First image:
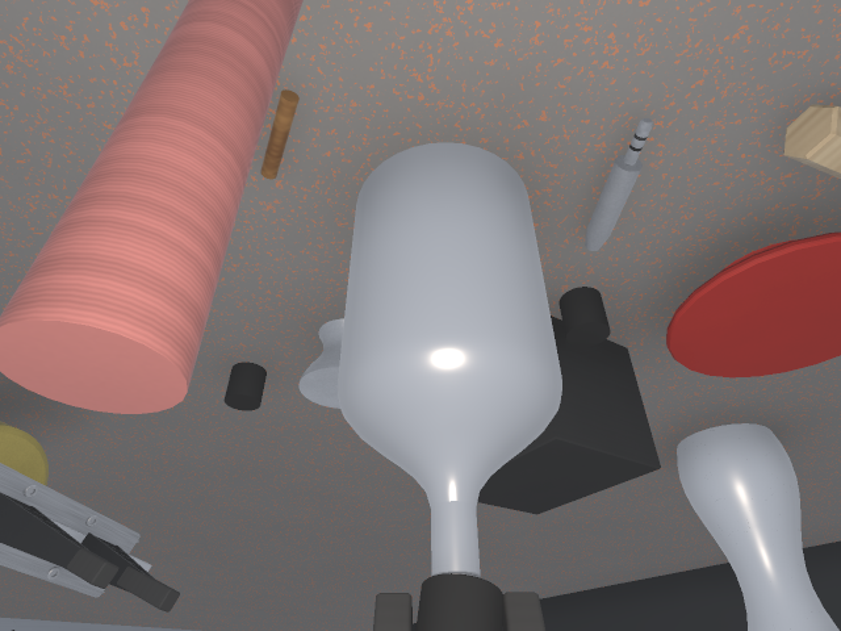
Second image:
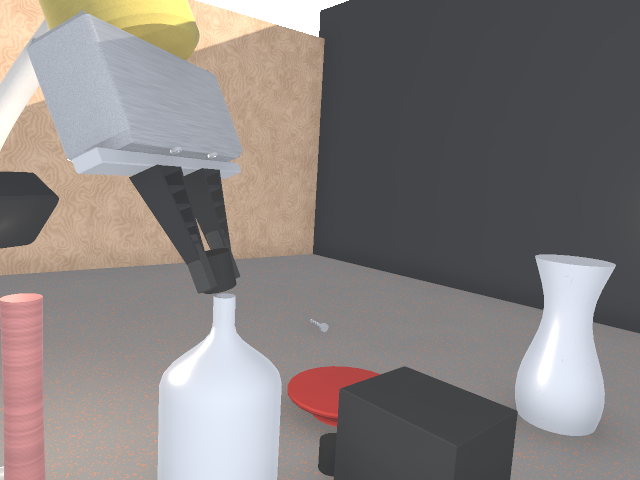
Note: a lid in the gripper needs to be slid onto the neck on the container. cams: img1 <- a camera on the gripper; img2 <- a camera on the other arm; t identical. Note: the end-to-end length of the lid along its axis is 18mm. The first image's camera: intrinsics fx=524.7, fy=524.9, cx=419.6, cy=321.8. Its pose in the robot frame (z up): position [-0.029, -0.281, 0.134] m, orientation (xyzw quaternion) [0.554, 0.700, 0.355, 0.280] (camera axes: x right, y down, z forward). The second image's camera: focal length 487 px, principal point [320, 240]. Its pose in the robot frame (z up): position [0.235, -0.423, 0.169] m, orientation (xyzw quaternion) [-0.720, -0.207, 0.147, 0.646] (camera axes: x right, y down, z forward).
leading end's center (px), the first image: [462, 590]
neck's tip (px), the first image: [456, 577]
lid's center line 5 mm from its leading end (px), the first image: [460, 617]
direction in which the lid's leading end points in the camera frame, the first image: [0.14, -0.67, 0.73]
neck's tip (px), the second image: [224, 295]
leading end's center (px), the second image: [219, 288]
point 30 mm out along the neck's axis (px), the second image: [226, 233]
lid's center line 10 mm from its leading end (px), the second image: [215, 268]
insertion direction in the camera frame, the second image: [-0.06, 0.99, 0.12]
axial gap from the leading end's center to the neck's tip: 3 mm
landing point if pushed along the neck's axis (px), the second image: [219, 294]
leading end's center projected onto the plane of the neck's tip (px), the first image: [461, 574]
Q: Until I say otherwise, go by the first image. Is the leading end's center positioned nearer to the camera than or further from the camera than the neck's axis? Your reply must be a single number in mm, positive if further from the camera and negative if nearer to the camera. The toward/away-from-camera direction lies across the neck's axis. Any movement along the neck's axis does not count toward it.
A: -3
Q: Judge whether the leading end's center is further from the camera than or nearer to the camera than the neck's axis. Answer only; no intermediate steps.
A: nearer
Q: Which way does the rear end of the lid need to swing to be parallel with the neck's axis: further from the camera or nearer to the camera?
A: further
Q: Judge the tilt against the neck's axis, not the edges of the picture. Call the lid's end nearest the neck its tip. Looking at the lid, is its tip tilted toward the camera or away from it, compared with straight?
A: away
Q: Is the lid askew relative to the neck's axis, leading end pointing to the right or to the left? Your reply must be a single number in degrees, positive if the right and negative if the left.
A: 7
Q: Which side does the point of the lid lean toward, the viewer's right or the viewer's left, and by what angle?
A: The viewer's right, 7°
